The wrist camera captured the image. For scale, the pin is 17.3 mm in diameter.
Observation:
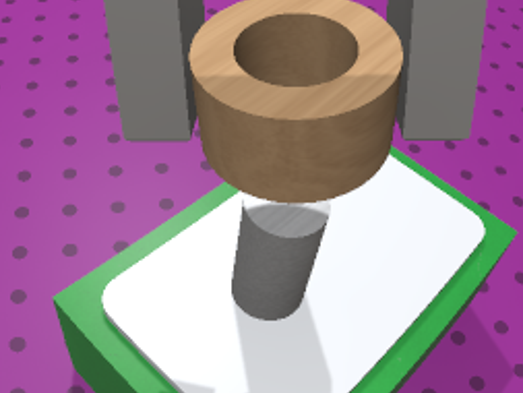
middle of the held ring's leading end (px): (296, 131)
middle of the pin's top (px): (287, 202)
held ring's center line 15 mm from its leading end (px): (296, 61)
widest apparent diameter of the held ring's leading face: 190 px
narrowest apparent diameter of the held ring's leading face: 132 px
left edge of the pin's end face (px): (244, 193)
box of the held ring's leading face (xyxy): [201, 71, 391, 204]
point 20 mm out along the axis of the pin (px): (303, 129)
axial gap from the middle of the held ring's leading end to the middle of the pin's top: 21 mm
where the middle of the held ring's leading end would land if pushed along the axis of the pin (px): (280, 207)
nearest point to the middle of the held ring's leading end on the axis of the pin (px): (304, 126)
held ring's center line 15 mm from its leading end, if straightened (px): (310, 62)
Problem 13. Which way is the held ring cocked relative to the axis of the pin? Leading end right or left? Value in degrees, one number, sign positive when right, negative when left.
9
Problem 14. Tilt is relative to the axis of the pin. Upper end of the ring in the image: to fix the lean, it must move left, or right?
right
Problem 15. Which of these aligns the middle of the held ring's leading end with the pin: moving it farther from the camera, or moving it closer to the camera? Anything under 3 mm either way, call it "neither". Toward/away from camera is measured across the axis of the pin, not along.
neither
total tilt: 9°
